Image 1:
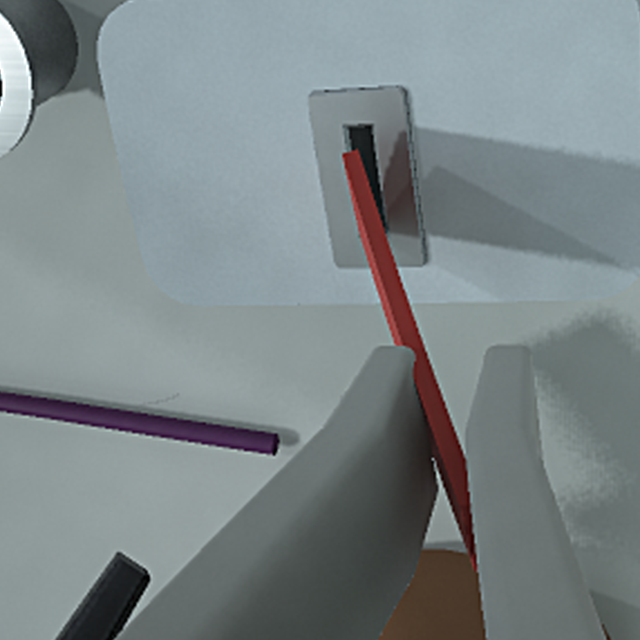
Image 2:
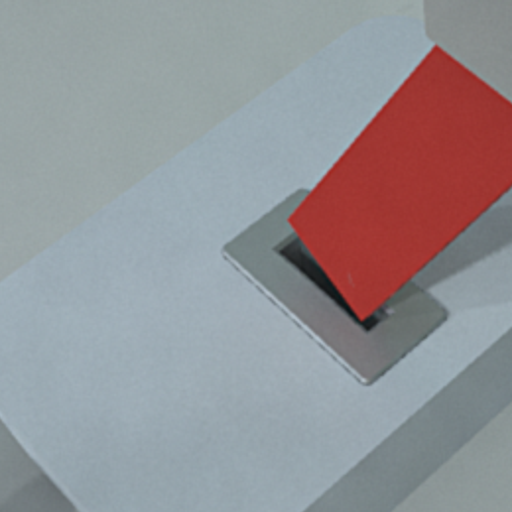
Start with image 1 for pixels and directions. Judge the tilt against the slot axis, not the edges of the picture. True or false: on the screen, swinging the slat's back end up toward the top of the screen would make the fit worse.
False
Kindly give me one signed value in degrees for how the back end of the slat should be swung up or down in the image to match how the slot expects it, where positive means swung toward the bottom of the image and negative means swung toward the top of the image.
-20°
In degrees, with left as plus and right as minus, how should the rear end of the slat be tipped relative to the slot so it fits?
+24°
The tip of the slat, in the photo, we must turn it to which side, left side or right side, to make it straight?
right
